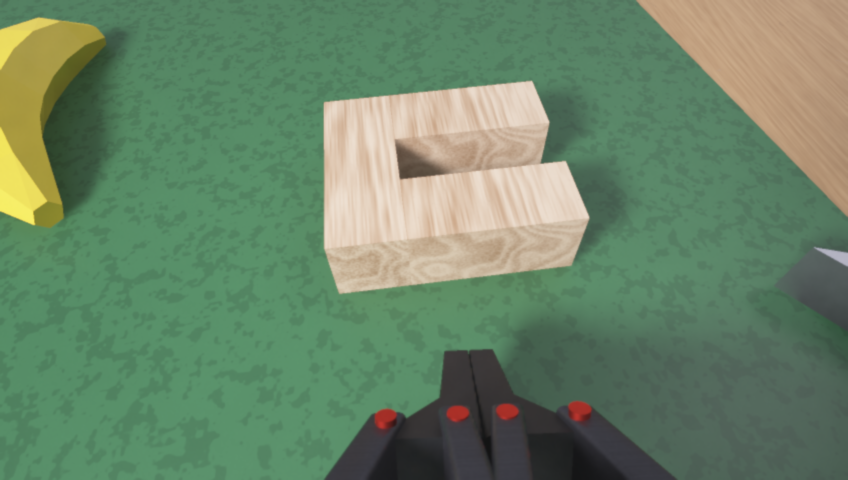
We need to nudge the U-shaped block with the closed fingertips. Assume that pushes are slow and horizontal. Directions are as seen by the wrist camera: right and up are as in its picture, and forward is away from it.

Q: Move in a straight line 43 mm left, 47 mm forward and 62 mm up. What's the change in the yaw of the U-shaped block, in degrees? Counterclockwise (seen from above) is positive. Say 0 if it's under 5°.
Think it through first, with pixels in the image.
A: The push goes from (469, 381) to (341, 179).
In the image, it goes mostly up.
The center of mass is at (433, 181). Projected to the push's height, it's at (433, 168).
The push's line passes left of the center of mass.
Pushing up, left of the center of mass, turns it clockwise.
Answer: -33

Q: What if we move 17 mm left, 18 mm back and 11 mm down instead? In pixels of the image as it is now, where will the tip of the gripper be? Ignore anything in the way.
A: (407, 447)
